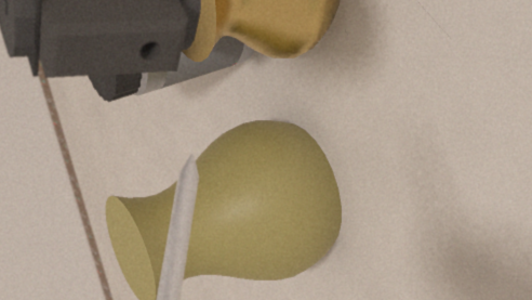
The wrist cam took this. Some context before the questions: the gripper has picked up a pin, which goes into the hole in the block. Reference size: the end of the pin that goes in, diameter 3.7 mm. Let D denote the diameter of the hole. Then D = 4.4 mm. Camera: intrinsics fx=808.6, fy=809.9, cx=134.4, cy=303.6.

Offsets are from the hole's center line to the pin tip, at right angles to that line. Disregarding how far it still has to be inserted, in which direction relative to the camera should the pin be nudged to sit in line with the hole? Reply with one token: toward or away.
toward

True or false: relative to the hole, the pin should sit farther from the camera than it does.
False

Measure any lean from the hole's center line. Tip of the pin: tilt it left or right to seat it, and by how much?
Left by 23°

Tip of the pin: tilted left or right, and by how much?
Right by 23°

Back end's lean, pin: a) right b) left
b
